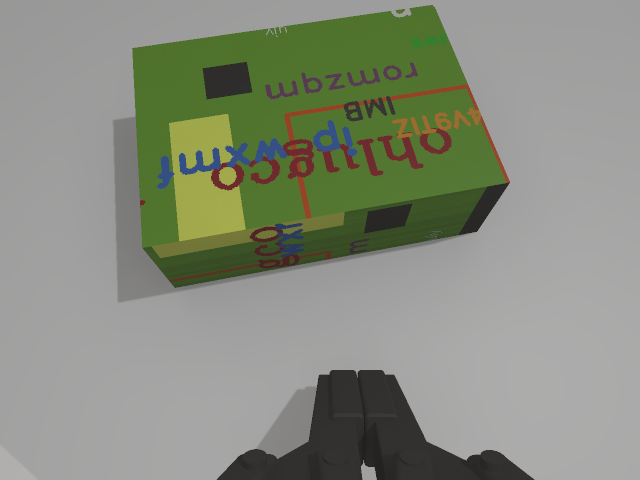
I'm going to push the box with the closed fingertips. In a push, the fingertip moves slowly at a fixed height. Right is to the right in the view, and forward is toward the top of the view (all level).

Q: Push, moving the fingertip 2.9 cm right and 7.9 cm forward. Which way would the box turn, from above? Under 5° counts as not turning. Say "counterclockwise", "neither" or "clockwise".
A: counterclockwise

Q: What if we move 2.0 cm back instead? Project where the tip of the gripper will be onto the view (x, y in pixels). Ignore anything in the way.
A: [357, 471]

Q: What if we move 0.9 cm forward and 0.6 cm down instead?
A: [354, 364]
